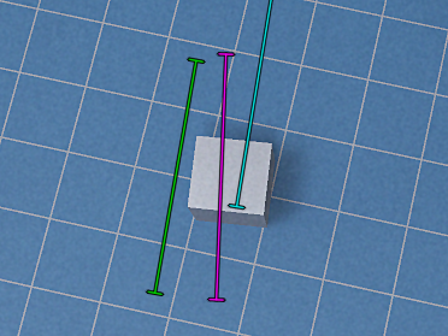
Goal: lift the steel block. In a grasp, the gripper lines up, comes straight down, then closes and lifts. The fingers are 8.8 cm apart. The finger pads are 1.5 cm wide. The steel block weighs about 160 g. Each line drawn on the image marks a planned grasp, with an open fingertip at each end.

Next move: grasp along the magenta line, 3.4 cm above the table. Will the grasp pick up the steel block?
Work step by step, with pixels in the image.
Open fingertips: [216, 299] and [226, 54]
Way in: clear.
Between the pads: nothing. They close 0.5 cm short of it.
Answer: No
